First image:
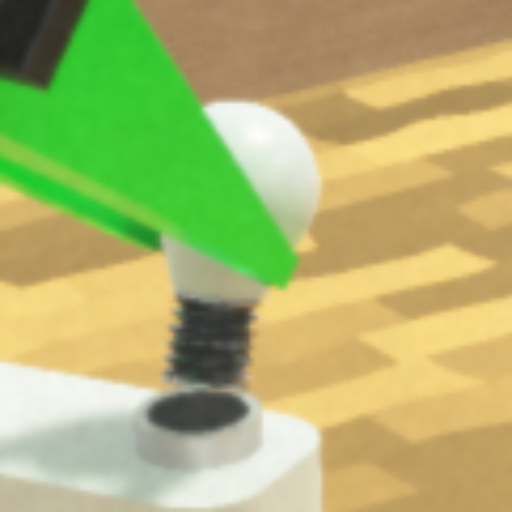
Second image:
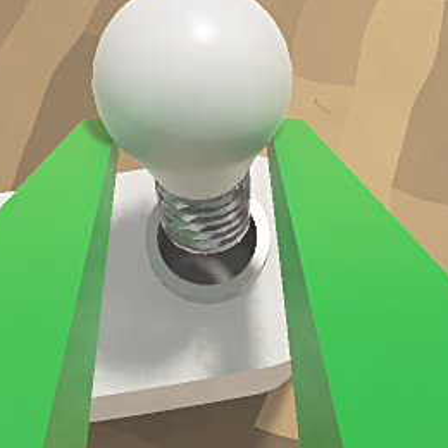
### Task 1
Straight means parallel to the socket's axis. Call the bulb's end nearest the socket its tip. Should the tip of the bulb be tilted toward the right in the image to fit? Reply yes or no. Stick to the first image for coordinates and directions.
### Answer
yes

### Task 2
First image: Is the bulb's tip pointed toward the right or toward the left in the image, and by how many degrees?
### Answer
Toward the left, 11.8°

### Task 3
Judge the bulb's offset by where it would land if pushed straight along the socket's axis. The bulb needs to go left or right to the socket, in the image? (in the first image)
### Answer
Left

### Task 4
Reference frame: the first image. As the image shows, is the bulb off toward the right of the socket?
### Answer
Yes

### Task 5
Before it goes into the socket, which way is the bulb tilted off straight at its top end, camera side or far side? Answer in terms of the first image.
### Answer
Far side

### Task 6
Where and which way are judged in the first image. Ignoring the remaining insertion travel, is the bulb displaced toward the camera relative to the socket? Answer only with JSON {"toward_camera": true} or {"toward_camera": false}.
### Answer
{"toward_camera": false}

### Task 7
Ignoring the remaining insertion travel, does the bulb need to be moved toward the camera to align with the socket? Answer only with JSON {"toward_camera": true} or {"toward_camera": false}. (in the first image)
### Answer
{"toward_camera": true}
